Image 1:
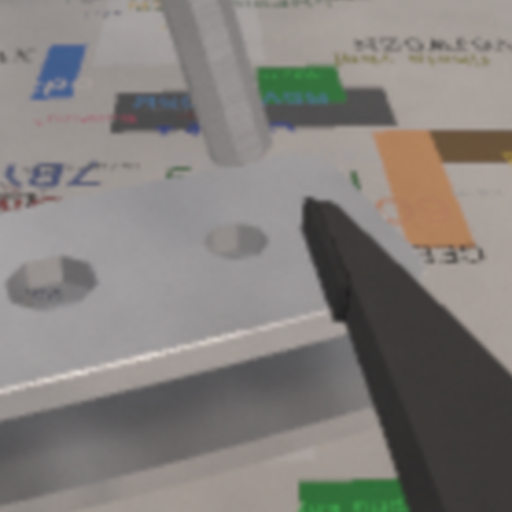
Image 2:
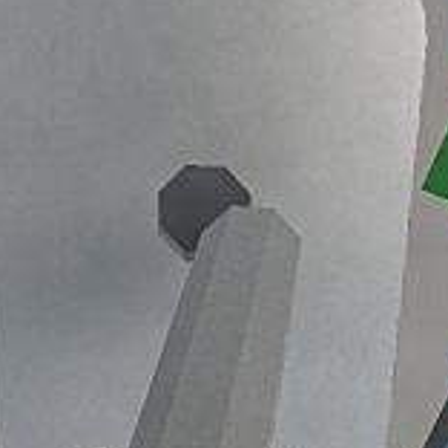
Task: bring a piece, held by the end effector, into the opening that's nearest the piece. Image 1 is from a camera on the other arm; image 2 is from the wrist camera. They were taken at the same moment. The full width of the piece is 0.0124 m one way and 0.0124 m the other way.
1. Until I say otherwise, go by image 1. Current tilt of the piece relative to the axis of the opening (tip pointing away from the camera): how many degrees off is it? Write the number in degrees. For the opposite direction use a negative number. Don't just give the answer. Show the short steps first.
If it were straight, the piece would be seen about 62° from end-on
It's seen about 65° from end-on
Its back end leans 65 - 62 = 3° further from the camera, so its tip points nearer to the camera
Final answer: -3

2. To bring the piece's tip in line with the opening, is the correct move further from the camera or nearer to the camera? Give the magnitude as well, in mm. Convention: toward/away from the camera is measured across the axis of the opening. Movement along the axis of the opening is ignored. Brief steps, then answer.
Tip at [241, 152], opening at [236, 241]
Gap along the axis ≈ 25.4 mm
Pushed straight in, it lands at [243, 255]
Its miss has a component of 14.8 px nearer to the camera
Scale that way ≈ 2.56 px/mm
Offset = 14.8 / 2.56 = 5.8 mm
Final answer: further, 5.8 mm

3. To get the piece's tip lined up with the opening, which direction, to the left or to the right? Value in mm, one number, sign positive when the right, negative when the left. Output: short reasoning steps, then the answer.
Tip at [241, 152], opening at [236, 241]
Gap along the axis ≈ 25.4 mm
Pushed straight in, it lands at [243, 255]
Its miss has a component of 6.4 px to the right
Scale that way ≈ 4.53 px/mm
Offset = 6.4 / 4.53 = 1.4 mm
Final answer: -1.4
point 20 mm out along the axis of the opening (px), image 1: [235, 161]
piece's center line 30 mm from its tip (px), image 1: [200, 15]
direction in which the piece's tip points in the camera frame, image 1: [0.31, 0.82, 0.48]
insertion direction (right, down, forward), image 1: [0.07, 0.83, 0.56]
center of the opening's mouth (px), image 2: [204, 214]
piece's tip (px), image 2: [251, 253]
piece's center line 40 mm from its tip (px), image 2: [211, 415]
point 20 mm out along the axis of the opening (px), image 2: [204, 238]
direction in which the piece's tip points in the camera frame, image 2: [0.15, -0.59, 0.79]
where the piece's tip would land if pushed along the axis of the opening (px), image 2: [243, 220]
